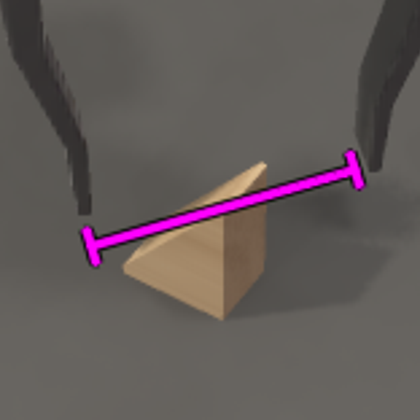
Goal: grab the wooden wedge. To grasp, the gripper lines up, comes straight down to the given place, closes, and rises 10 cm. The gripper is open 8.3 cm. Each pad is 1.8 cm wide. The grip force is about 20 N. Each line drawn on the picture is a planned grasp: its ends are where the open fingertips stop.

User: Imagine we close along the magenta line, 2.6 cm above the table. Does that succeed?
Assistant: Yes.
